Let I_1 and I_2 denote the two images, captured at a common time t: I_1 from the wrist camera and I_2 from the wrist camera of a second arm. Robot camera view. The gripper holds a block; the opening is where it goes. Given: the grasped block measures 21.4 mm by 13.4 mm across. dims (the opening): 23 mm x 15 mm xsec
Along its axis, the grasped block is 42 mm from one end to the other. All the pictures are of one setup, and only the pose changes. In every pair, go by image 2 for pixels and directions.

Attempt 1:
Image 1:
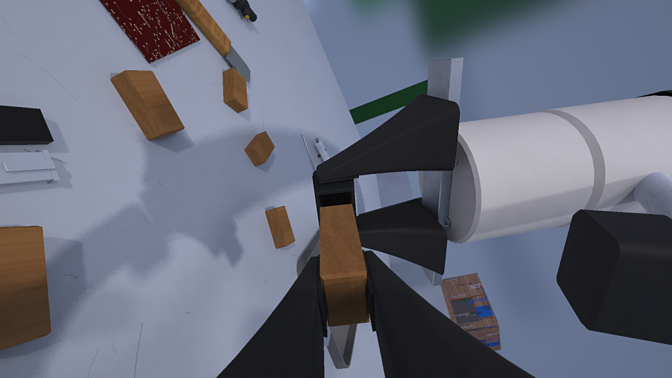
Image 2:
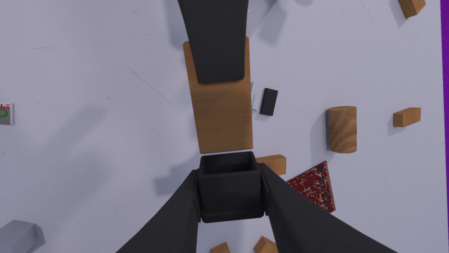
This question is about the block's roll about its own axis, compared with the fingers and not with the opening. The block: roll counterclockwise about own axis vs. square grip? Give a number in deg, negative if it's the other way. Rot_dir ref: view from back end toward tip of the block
0
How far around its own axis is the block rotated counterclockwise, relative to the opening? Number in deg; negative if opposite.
0
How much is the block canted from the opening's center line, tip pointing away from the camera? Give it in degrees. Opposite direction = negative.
0
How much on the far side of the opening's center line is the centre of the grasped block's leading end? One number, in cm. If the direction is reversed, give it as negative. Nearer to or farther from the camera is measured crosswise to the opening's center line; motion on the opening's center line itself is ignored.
0.00
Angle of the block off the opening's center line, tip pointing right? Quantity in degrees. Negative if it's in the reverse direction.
0
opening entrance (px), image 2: (227, 162)
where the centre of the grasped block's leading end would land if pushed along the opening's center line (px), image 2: (227, 162)
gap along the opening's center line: 0.89 cm

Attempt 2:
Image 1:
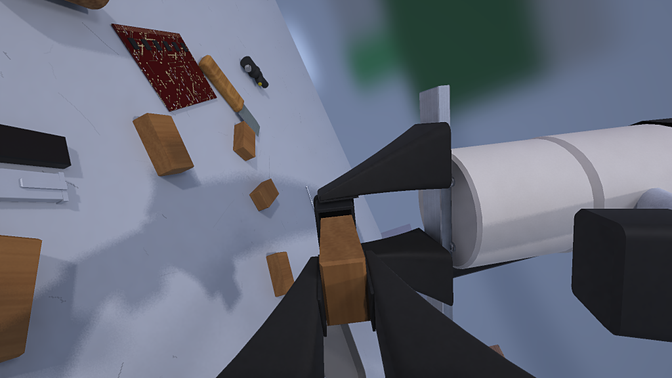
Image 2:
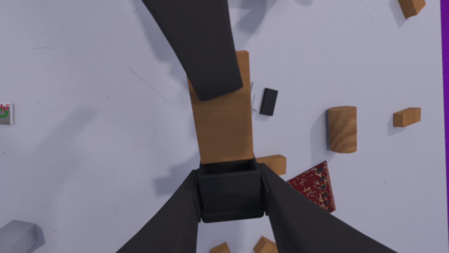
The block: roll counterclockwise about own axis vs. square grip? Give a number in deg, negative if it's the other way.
0
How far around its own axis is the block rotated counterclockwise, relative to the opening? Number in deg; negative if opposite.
0
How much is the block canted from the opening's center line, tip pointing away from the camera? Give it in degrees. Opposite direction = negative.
0
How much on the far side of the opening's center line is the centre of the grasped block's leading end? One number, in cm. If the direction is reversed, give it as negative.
-0.04
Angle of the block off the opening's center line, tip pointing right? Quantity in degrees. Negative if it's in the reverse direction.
0
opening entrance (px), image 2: (227, 162)
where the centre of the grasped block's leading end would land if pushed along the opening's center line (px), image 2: (227, 163)
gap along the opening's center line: 0.45 cm

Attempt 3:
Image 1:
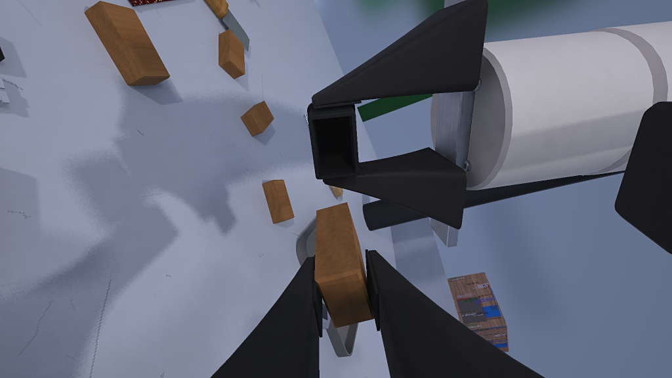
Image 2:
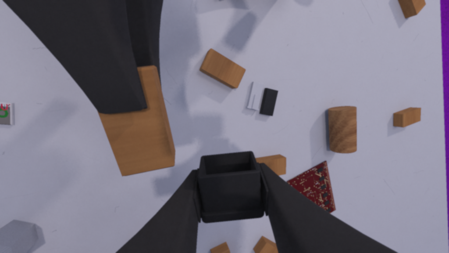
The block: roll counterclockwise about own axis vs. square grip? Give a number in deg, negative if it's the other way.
10
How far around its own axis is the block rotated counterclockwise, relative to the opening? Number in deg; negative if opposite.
10
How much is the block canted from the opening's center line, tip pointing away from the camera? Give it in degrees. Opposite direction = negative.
1
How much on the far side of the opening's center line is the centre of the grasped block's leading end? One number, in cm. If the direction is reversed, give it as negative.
0.99
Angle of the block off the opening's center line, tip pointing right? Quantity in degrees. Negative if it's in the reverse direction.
1
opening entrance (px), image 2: (227, 162)
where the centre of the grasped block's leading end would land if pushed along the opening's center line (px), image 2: (152, 167)
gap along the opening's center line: 0.22 cm

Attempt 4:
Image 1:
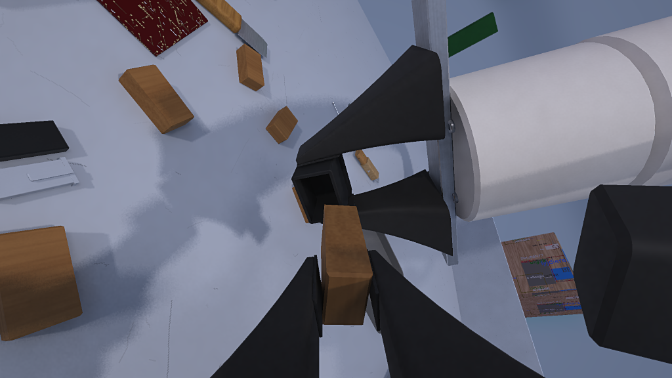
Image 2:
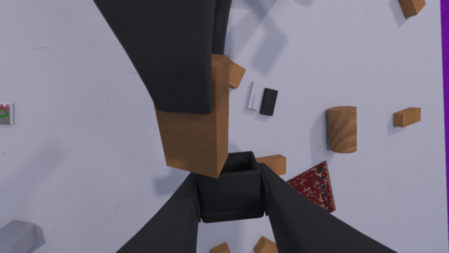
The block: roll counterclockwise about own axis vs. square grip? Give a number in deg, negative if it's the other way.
-11
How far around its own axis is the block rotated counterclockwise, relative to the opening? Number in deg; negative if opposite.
-20
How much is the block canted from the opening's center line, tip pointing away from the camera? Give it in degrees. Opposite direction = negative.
10
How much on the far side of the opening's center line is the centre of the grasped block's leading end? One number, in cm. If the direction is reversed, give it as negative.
-0.44
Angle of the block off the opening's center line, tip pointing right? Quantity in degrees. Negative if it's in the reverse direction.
-4
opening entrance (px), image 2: (227, 162)
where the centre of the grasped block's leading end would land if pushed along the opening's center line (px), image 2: (200, 172)
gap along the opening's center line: 0.51 cm
